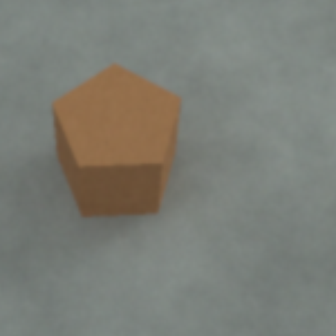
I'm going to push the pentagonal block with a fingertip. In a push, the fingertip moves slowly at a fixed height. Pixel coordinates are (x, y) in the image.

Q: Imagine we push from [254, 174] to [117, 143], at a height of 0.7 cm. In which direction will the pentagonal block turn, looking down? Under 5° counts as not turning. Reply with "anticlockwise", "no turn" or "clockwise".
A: anticlockwise
